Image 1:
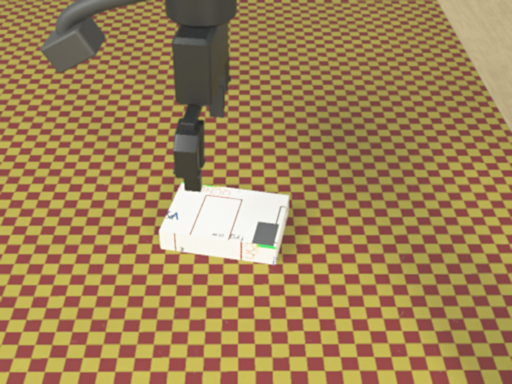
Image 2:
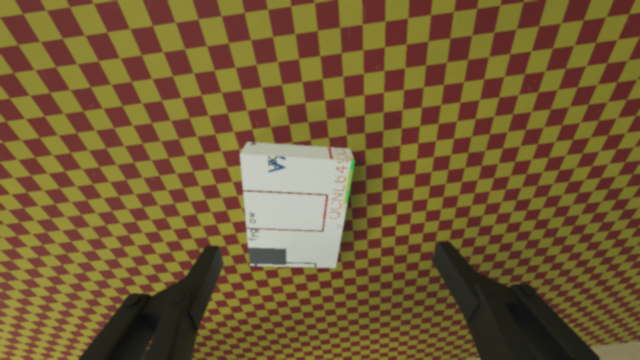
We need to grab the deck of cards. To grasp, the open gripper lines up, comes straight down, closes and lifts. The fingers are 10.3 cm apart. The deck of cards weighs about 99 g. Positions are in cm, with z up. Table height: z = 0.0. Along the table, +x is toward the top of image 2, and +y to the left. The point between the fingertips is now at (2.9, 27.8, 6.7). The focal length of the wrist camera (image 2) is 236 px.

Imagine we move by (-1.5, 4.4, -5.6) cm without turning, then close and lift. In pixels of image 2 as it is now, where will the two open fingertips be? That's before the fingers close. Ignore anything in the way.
(188, 210) and (334, 208)

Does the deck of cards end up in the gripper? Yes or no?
No

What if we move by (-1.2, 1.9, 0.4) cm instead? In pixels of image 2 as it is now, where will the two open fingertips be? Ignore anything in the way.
(184, 281) and (395, 277)

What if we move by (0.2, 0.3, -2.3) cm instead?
(229, 220) and (412, 218)

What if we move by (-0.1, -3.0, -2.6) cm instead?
(288, 219) and (463, 217)

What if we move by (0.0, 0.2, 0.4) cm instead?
(213, 262) and (434, 258)

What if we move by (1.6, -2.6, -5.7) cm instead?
(284, 168) and (439, 168)

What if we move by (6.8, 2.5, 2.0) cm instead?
(38, 127) and (439, 130)
